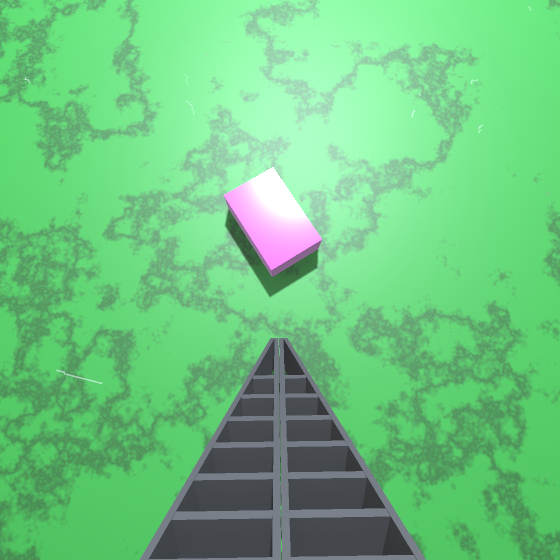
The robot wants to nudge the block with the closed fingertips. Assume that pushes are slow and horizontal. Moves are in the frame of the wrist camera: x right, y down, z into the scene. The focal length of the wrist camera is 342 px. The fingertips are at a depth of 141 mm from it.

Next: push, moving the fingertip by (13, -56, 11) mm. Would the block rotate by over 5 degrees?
Yes.

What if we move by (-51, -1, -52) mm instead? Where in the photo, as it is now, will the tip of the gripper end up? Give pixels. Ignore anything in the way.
(82, 392)
